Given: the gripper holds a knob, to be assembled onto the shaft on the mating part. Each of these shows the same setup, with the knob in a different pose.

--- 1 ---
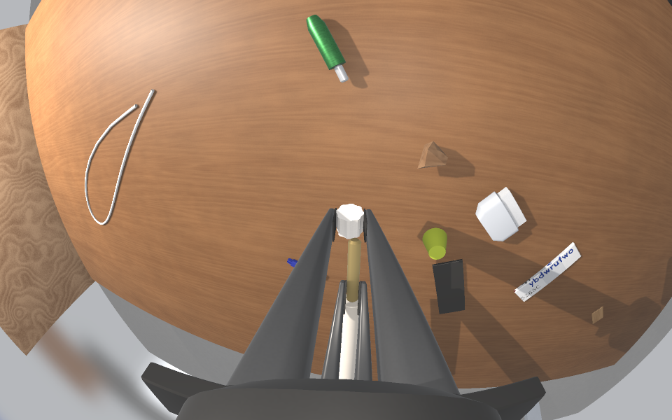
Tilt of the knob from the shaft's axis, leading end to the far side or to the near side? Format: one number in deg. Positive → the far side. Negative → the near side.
20
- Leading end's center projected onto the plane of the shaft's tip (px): [349, 237]
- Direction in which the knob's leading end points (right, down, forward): [0.03, 0.77, 0.63]

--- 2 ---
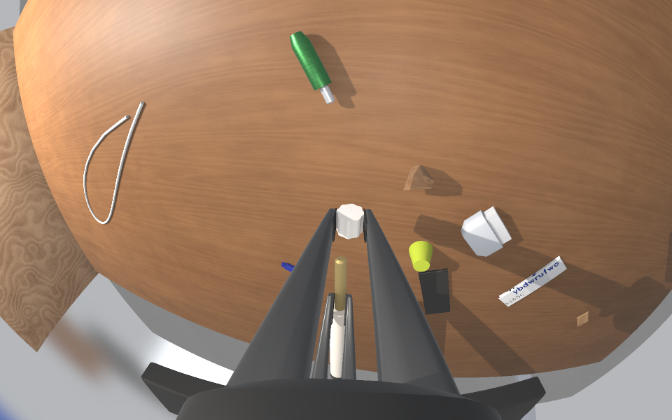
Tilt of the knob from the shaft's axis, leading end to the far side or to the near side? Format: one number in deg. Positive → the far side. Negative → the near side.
14
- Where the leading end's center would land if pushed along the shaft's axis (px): [348, 258]
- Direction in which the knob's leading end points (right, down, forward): [-0.01, 0.79, 0.62]

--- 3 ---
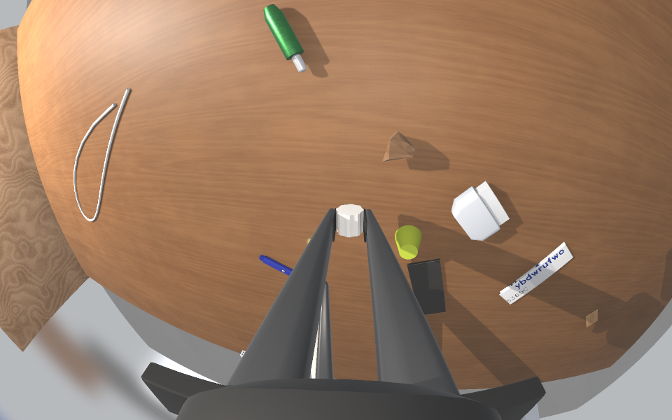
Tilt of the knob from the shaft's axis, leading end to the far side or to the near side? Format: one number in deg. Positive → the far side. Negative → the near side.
4
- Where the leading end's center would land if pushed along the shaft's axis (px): [350, 232]
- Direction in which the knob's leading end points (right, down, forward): [0.04, 0.91, 0.41]
